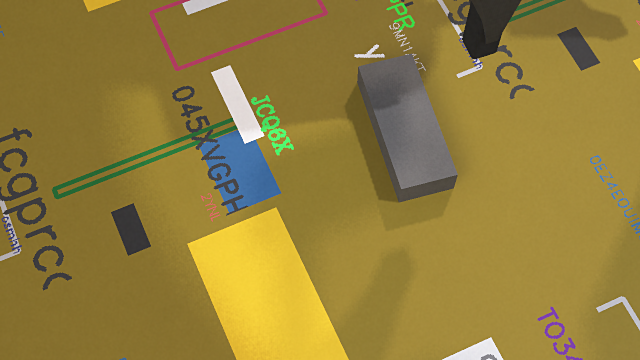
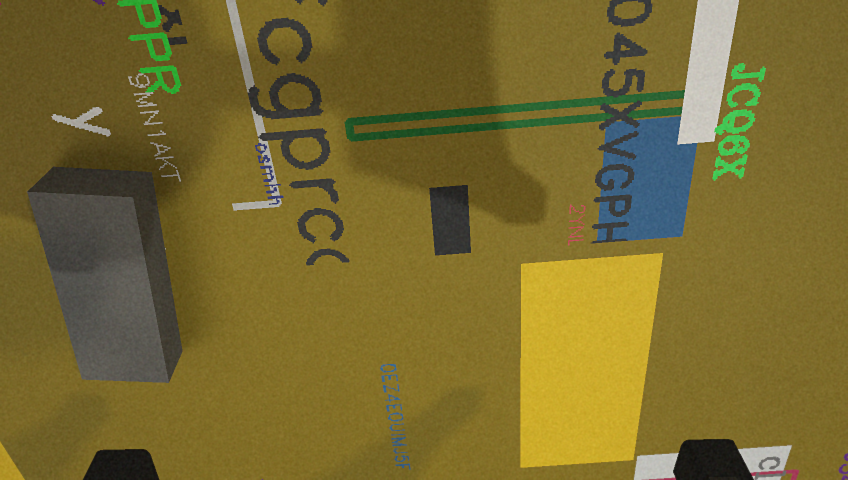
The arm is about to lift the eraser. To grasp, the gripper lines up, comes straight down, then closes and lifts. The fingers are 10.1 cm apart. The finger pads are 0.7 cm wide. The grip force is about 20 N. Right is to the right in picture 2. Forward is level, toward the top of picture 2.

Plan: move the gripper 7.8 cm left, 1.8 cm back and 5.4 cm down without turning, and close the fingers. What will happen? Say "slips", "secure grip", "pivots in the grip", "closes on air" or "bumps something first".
secure grip

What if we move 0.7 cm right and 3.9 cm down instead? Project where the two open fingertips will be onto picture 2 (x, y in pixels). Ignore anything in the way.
(239, 331) and (650, 325)
